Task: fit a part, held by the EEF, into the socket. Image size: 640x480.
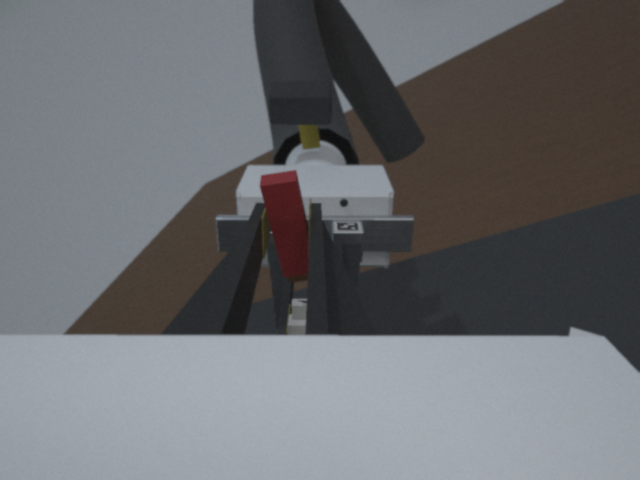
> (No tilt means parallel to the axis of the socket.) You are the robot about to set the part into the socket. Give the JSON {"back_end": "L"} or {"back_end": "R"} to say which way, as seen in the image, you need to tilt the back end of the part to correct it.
{"back_end": "R"}
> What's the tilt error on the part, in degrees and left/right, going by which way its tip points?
10° right
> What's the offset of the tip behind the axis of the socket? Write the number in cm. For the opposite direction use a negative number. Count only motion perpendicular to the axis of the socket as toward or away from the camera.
-0.30
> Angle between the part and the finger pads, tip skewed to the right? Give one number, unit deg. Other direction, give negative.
+9
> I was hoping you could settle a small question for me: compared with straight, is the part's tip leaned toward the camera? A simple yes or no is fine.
No
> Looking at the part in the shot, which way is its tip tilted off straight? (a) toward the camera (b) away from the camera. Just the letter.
b
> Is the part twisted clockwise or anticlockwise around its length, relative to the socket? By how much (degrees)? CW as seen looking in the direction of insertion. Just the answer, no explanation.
0°
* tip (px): [302, 279]
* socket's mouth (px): [312, 301]
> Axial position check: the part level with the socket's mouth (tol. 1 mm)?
no
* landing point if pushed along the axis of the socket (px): [302, 305]
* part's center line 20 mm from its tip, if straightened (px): [302, 230]
